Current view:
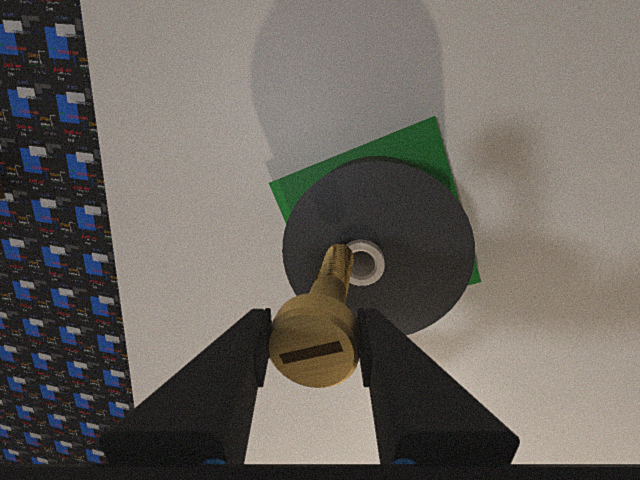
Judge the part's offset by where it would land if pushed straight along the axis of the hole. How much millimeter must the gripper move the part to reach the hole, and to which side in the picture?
12.7 mm to the right

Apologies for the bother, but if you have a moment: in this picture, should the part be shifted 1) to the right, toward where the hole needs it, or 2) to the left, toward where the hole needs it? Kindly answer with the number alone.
1

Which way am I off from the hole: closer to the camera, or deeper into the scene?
Closer to the camera.

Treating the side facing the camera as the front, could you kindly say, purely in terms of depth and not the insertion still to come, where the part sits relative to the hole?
In front of it

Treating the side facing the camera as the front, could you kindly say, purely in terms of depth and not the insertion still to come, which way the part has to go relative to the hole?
Toward the back
